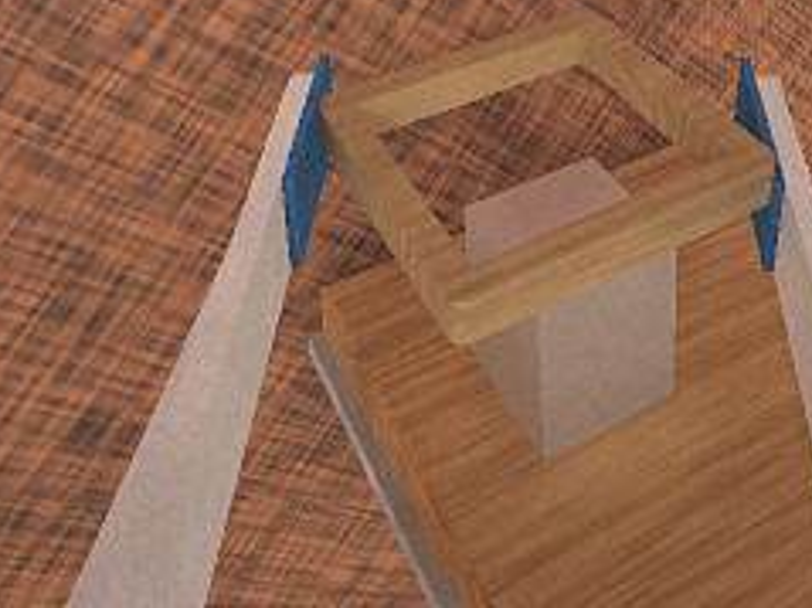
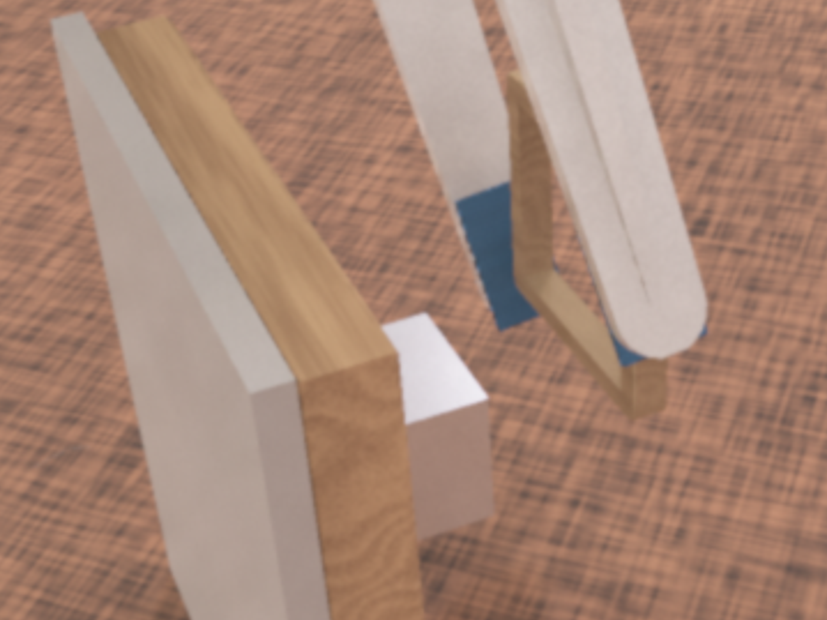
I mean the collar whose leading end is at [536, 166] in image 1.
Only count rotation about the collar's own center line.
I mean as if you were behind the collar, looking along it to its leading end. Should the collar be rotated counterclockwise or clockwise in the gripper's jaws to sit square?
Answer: clockwise
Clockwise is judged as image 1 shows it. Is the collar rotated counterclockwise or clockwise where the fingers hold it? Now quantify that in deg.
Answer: counterclockwise, 30°
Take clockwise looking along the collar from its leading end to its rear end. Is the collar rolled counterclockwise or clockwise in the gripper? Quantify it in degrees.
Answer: clockwise, 30°
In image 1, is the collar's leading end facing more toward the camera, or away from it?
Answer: away
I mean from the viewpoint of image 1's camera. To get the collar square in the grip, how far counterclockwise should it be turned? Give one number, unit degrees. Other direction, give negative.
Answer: -30
